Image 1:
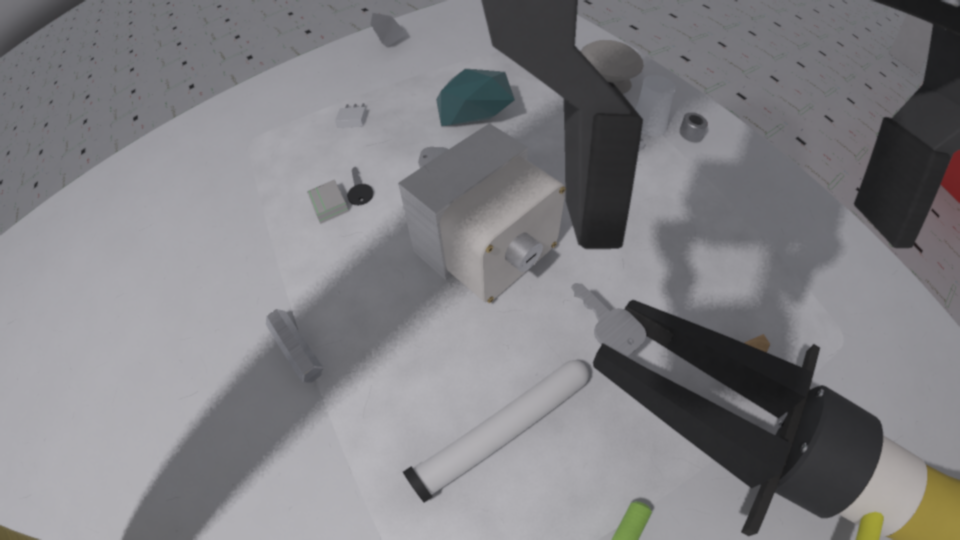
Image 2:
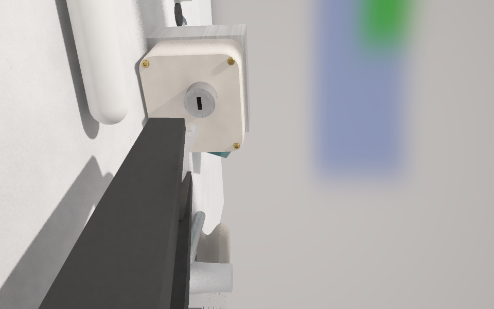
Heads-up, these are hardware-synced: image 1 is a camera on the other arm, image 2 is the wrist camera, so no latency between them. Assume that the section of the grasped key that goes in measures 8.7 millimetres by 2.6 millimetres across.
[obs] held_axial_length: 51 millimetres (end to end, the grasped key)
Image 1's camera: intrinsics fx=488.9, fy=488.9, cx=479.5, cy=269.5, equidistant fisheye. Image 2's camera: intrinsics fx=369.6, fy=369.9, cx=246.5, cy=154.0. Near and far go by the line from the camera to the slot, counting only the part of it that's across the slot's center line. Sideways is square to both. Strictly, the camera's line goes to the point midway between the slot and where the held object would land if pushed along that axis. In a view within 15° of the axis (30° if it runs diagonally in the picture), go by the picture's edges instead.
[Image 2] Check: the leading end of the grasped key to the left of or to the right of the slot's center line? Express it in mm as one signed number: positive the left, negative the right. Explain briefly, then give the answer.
Tip at (196, 127), slot at (199, 103)
Gap along the axis ≈ 30.6 mm
Pushed straight in, it lands at (203, 105)
Its miss has a component of 4.7 px to the right
Scale that way ≈ 1.58 px/mm
Offset = 4.7 / 1.58 = 3.0 mm
=> -3.0
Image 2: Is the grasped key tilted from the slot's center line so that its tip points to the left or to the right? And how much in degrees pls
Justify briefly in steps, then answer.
Tip at (196, 127)
20 mm back along its center line: (187, 141)
If it were straight, that would be at (190, 145)
The difference has a component of 4.0 px to the left
At about 1.94 px/mm, that's 4.0 / 1.94 = 2.1 mm
Its back end leans asin(2.1 / 20) = 6° that way, so its tip points to the right
=> Right, 6 degrees
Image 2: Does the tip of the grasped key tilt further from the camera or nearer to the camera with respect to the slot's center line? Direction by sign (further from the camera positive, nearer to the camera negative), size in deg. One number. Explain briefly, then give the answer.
Tip at (196, 127)
20 mm back along its center line: (187, 141)
If it were straight, that would be at (190, 145)
The difference has a component of 1.9 px nearer to the camera
At about 1.63 px/mm, that's 1.9 / 1.63 = 1.2 mm
Its back end leans asin(1.2 / 20) = 3° that way, so its tip points further from the camera
=> 3
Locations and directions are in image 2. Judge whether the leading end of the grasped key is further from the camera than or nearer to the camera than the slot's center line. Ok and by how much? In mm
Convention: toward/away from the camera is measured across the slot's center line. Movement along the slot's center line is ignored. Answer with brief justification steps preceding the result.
Image 2: tip at (196, 127), slot at (199, 103)
Image 1: tip at (573, 285), slot at (531, 258)
Let g be the gap along the axis, d the offset away from image 2's camera, and s the offset to the right in image 2
s ≈ 2.9 mm
In image 2 it looks 13.4 mm out along the axis: 0.43 g + 0.9 d - 0.01 s = 13.4
In image 1 it looks 28.1 mm out along the axis: 0.93 g + 0.28 d - 0.22 s = 28.1
Solving: g = 30.8 mm, d = 0.2 mm
=> Further, 0.2 mm
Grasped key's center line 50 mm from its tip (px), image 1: (635, 348)
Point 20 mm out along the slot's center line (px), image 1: (556, 278)
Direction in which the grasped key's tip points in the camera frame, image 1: [-0.63, -0.68, 0.39]
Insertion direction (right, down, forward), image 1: [-0.70, -0.58, 0.42]
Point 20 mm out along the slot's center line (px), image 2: (194, 117)
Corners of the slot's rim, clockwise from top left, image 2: (196, 96), (200, 96), (202, 109), (197, 109)
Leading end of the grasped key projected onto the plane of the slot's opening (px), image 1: (533, 254)
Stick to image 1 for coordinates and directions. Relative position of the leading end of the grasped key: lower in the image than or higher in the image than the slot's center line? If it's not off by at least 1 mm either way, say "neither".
Higher
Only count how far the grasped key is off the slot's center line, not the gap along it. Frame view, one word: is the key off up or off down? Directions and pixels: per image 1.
up
